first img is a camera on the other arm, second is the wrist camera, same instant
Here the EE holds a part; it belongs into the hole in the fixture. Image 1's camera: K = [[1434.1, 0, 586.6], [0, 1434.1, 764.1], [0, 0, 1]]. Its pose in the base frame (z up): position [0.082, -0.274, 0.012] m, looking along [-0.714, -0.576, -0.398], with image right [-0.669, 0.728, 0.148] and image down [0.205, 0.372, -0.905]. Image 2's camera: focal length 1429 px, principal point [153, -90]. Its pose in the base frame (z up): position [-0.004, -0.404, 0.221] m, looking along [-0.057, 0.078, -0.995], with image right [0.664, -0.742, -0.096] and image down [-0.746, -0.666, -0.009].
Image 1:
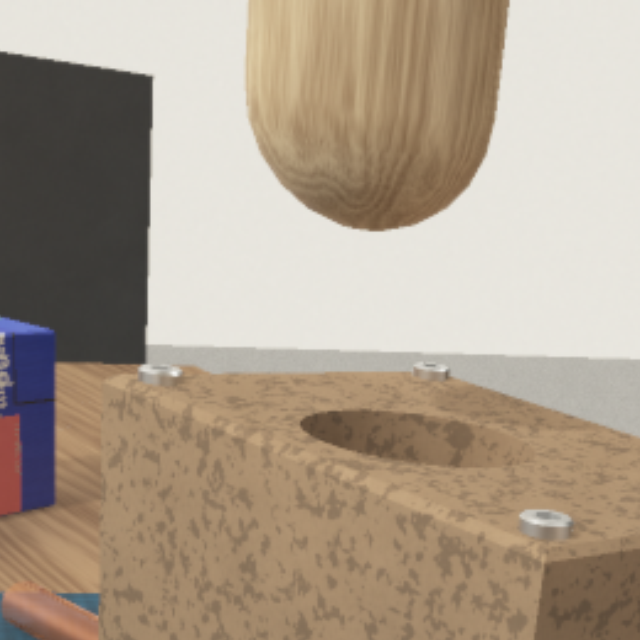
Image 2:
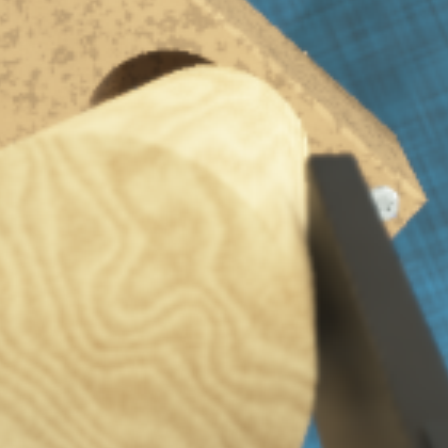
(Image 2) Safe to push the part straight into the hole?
Not yet. Tilt the part's rear end 4° down in the image, pivoting on its tip. Move the part 9.6 mm left and 0.8 mm down in the image. Then guide it straight in.
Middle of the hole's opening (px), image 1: [419, 437]
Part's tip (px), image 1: [361, 226]
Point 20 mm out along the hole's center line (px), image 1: [435, 277]
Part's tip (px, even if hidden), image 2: [216, 156]
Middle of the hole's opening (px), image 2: [168, 137]
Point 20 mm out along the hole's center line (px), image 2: [158, 156]
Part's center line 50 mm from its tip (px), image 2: [190, 197]
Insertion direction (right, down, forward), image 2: [0.10, 0.01, 1.00]
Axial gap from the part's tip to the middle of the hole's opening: 24.6 mm
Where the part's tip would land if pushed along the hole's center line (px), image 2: [223, 133]
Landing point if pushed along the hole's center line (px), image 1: [345, 427]
